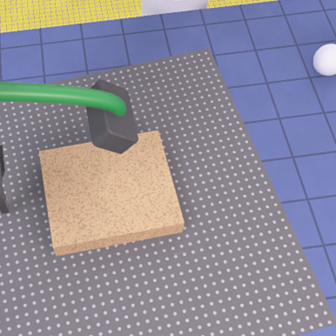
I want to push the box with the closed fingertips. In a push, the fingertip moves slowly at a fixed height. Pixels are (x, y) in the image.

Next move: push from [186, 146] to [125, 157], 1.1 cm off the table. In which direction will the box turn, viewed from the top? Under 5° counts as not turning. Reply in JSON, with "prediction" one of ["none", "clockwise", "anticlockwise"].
{"prediction": "anticlockwise"}
